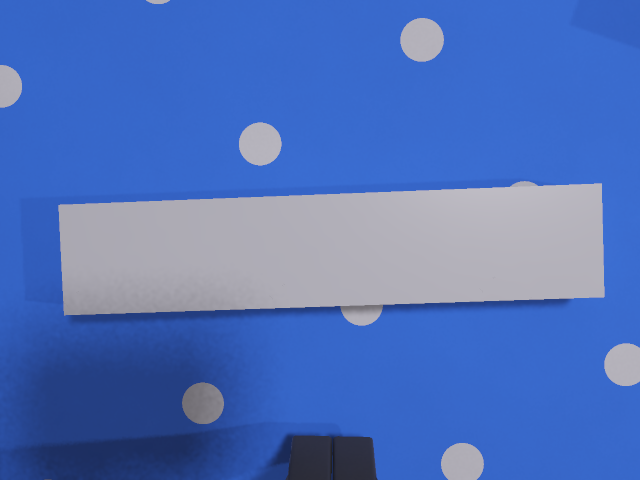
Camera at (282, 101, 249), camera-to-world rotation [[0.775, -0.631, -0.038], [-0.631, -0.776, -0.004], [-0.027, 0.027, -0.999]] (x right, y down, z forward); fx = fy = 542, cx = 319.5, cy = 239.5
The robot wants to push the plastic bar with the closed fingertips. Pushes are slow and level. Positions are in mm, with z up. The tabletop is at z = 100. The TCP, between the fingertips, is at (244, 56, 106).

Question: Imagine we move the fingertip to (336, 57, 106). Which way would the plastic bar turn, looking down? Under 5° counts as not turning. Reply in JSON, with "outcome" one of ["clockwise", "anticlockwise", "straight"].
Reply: {"outcome": "anticlockwise"}
